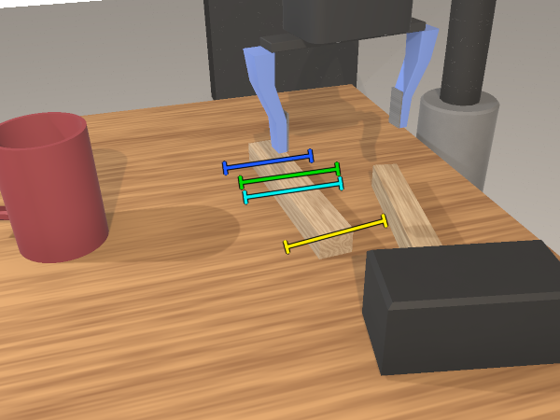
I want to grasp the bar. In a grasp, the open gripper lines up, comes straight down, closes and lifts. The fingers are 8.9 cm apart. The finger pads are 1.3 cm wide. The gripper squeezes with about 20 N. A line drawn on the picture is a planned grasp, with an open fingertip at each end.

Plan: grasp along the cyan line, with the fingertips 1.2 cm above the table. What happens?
It's held firmly, and lifts cleanly.
